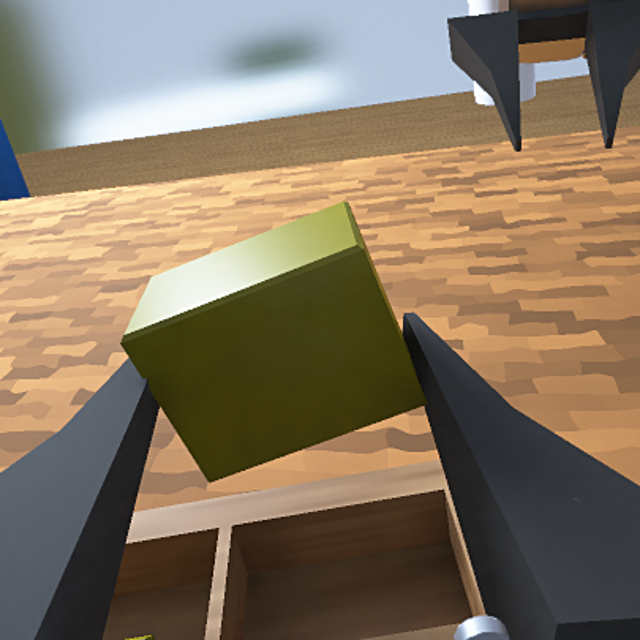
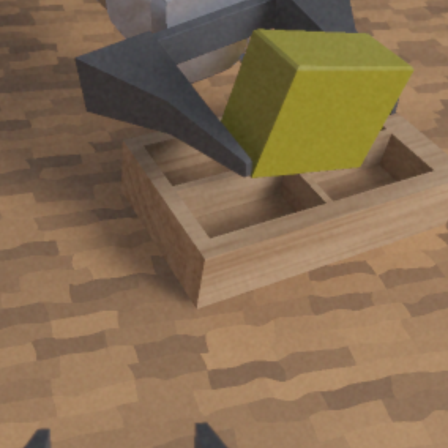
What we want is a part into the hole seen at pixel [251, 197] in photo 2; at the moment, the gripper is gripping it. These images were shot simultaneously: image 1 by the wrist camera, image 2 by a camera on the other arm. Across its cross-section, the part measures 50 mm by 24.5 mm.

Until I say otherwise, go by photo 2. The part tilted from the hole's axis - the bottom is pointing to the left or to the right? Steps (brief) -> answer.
Bottom at (288, 154)
30 mm back along its center line: (322, 78)
If it were straight, that would be at (307, 80)
The difference has a component of 14.7 px to the right
At about 3.1 px/mm, that's 14.7 / 3.1 = 4.7 mm
Its back end leans asin(4.7 / 30) = 9° that way, so its bottom points to the left
Answer: Left
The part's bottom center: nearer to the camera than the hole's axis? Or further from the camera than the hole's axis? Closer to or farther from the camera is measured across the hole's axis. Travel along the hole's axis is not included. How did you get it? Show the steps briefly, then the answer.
Photo 2: bottom at (288, 154), hole at (251, 197)
Photo 1: bottom at (314, 405), hole at (343, 566)
Let g be the gap along the axis, d the offset away from photo 2's camera, and s the offset to the right in photo 2
s ≈ 9.7 mm
In photo 2 it looks 17.8 mm out along the axis: 0.76 g + 0.65 d - 0.02 s = 17.8
In photo 1 it looks 30.8 mm out along the axis: 0.57 g - 0.55 d + 0.61 s = 30.8
Solving: g = 33.1 mm, d = -11.0 mm
Answer: Nearer
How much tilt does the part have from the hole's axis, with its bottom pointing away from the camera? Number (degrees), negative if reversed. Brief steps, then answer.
Bottom at (288, 154)
30 mm back along its center line: (322, 78)
If it were straight, that would be at (307, 80)
The difference has a component of 6.2 px further from the camera
At about 1.58 px/mm, that's 6.2 / 1.58 = 3.9 mm
Its back end leans asin(3.9 / 30) = 7° that way, so its bottom points nearer to the camera
Answer: -7
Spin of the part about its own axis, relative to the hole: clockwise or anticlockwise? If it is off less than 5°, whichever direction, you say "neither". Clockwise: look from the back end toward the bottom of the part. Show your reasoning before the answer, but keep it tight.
Across its bottom, its midline runs from (271, 136) to (306, 173)
Matched to the hole, that would run from (271, 136) to (305, 173)
So it's rolled about 1° anticlockwise
Answer: neither
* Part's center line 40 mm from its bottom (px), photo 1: (243, 265)
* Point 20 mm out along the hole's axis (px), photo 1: (328, 503)
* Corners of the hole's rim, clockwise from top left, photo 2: (175, 191), (287, 161), (326, 203), (209, 238)
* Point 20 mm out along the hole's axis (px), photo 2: (260, 158)
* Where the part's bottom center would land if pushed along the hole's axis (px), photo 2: (270, 220)
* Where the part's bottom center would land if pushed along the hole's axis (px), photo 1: (337, 507)
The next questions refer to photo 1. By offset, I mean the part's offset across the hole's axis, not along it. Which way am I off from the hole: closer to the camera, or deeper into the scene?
Deeper into the scene.
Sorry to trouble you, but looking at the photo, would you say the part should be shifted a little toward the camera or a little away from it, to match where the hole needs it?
toward
